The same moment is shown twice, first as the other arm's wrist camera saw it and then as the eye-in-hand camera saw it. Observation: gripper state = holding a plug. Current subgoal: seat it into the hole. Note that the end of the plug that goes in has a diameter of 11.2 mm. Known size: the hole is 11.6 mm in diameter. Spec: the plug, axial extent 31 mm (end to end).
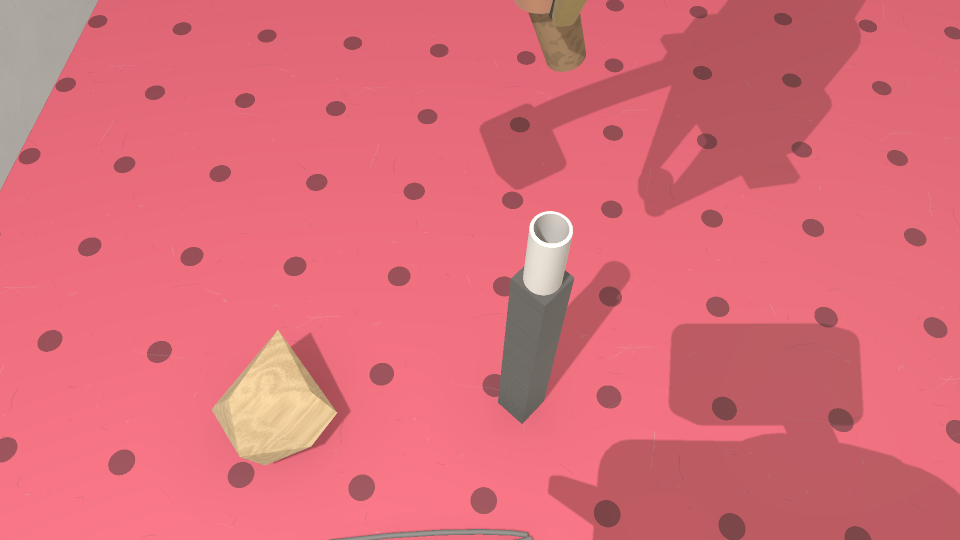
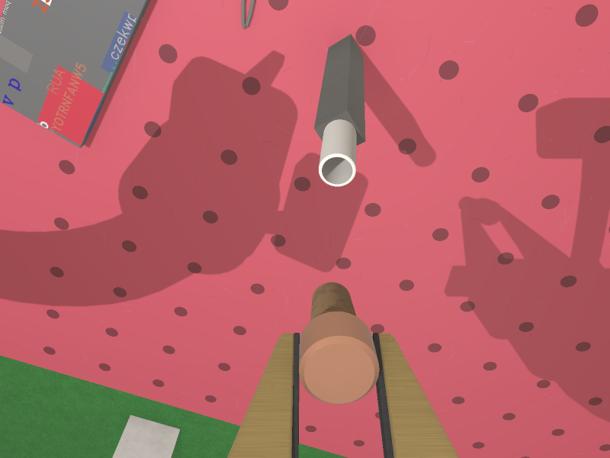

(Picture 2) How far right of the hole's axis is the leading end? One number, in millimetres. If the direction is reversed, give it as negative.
0.9
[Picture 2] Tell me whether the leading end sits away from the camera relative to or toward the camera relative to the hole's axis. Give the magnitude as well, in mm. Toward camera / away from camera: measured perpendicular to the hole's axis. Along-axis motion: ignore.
toward, 3.7 mm
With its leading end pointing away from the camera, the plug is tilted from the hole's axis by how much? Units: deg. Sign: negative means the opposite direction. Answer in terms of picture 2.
16
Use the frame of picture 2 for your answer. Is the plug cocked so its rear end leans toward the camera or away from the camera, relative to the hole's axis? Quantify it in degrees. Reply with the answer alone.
toward, 16°
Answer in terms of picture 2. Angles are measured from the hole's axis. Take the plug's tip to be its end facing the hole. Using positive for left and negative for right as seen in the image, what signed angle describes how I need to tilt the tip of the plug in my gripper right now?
-4°
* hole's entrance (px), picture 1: [551, 228]
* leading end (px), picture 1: [565, 56]
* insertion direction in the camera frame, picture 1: [-0.02, 0.51, 0.86]
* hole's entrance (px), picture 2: [337, 170]
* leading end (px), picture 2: [331, 299]
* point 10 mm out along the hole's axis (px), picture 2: [336, 184]
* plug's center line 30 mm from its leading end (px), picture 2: [339, 370]
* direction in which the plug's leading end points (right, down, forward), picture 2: [0.00, -0.32, 0.95]
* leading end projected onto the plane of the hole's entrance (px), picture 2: [340, 162]
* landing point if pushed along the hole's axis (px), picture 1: [539, 228]
